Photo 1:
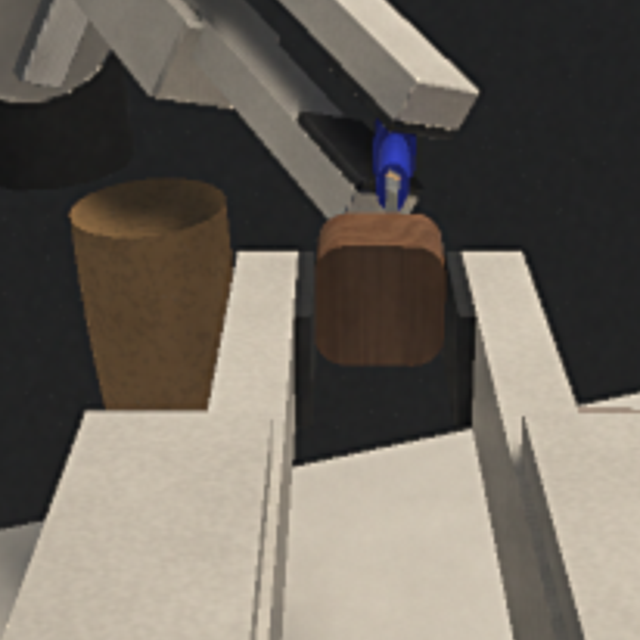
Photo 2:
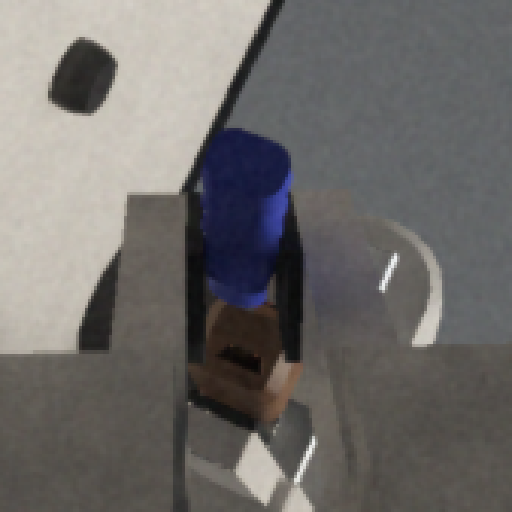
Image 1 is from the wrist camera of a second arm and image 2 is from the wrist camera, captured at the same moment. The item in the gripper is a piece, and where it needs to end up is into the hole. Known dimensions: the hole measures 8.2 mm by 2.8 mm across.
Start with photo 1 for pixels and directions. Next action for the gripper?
Tilt the piece's rear end 7° away from the viewer, pivoting on its tip. Roll it 2° clockwise, as seen from its rear end. Shift the piece 3.7 mm to the left. Then slide it straight in.
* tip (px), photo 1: (391,207)
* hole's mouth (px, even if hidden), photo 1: (367,260)
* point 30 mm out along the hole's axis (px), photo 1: (368,198)
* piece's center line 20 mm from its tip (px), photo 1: (393,159)
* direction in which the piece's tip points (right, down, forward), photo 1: [-0.05, 0.48, -0.87]
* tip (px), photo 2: (235,299)
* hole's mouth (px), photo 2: (242,357)
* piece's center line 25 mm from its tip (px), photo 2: (239,256)
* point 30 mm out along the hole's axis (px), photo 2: (223,313)
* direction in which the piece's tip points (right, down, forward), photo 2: [0.02, 0.28, 0.96]
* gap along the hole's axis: 25.9 mm
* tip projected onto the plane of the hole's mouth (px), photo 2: (250,338)
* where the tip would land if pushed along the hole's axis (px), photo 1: (392,262)
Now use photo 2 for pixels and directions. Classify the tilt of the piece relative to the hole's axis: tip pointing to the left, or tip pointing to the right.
left
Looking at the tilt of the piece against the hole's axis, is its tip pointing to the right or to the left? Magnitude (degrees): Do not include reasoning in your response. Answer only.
left, 7°
